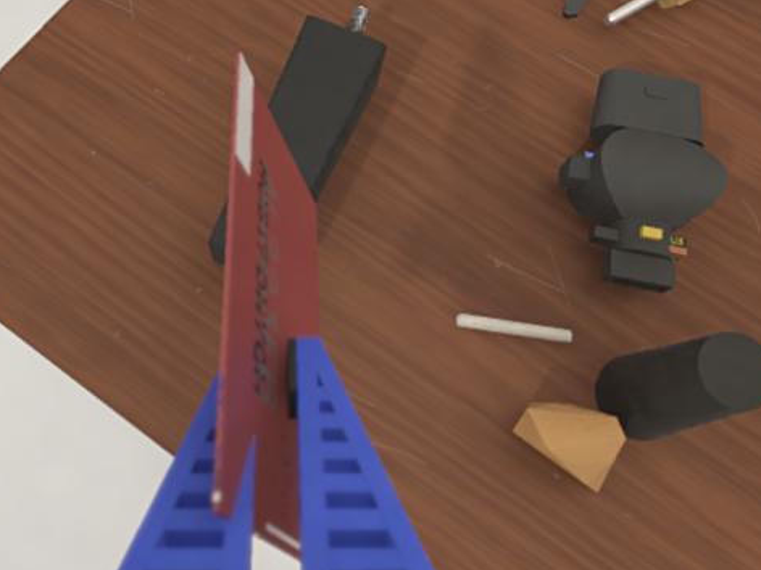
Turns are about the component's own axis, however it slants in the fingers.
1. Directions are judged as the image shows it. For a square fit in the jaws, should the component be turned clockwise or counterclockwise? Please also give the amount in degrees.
clockwise, 18°
